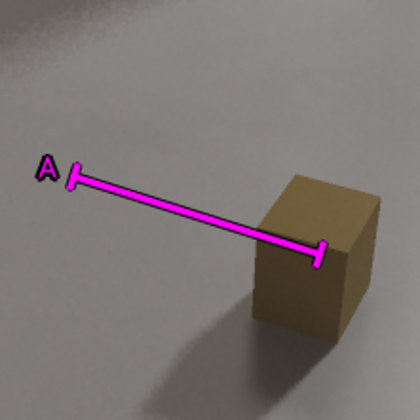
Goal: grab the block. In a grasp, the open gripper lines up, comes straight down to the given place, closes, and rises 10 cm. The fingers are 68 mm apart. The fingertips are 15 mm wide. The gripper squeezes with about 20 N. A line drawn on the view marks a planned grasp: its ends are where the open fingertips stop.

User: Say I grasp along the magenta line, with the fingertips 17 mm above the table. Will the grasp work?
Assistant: No.
